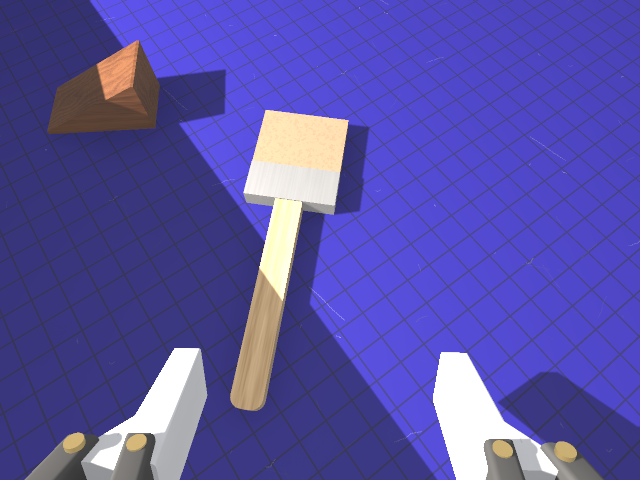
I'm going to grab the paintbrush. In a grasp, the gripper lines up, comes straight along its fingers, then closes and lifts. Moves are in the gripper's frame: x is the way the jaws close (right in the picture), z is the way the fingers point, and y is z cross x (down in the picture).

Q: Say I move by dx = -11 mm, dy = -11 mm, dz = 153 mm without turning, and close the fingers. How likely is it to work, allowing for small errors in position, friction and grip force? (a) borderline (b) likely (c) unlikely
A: a

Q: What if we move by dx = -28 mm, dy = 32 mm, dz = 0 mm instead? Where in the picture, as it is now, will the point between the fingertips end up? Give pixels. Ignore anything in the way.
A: (242, 440)

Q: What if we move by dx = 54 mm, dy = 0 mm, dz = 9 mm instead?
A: (474, 359)

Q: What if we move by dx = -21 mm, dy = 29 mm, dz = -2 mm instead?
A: (260, 440)

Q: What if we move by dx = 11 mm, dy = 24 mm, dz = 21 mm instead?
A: (347, 383)
